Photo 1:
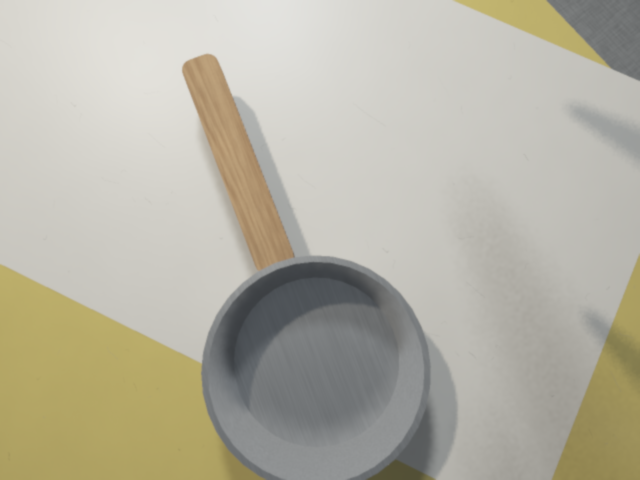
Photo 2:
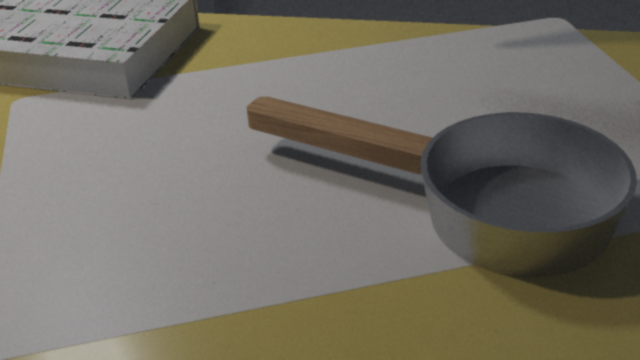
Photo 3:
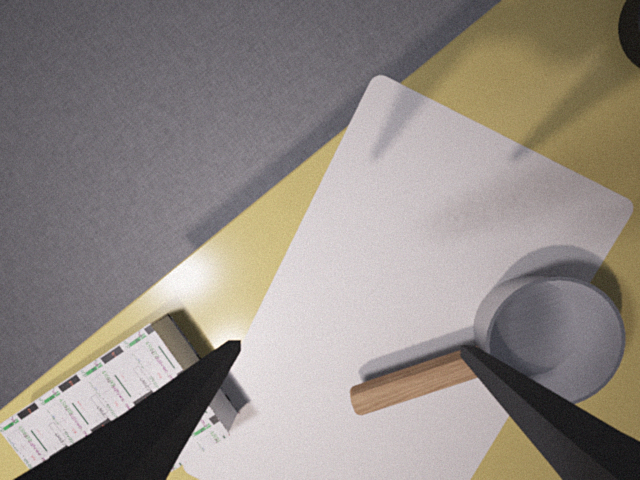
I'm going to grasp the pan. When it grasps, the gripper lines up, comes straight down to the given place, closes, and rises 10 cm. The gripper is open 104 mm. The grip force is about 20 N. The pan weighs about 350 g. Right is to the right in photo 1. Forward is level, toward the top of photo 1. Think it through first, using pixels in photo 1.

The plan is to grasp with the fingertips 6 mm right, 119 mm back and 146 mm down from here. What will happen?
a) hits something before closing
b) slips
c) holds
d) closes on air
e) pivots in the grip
Open fingertips: (403, 155) and (408, 328)
Their height above the table: 14 mm
Way in: a finger hits the pan at (422, 340).
Answer: a
